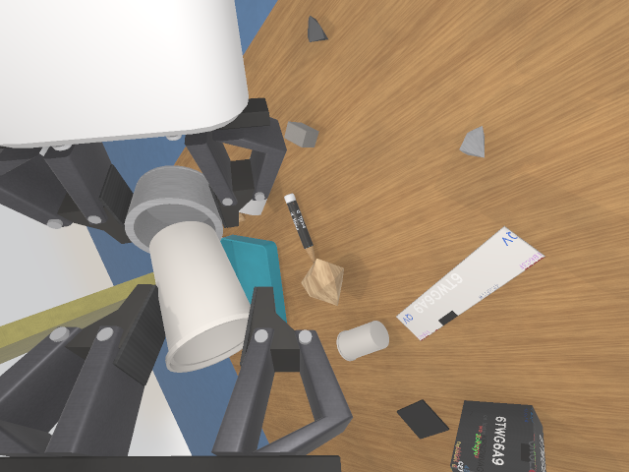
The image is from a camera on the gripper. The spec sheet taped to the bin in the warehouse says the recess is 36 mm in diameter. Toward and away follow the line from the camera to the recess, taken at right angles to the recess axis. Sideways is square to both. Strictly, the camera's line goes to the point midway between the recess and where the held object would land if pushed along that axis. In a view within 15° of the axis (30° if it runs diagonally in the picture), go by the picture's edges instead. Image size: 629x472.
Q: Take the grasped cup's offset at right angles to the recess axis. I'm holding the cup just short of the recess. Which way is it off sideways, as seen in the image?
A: Right.
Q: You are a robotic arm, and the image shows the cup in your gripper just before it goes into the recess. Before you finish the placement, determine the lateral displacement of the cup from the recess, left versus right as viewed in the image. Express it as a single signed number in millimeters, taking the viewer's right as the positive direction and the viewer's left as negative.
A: +4.2 mm
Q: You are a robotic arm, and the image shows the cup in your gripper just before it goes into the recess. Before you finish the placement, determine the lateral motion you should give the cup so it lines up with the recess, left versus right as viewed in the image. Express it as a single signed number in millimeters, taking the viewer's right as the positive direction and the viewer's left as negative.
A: -4.2 mm
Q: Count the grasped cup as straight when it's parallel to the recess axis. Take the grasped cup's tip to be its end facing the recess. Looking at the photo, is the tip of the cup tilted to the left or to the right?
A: To the left.
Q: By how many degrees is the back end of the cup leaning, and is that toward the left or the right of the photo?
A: 16°, toward the right.
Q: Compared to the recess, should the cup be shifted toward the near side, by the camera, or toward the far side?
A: Toward the near side, 3.9 mm.
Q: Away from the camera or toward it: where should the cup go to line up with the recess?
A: Toward it
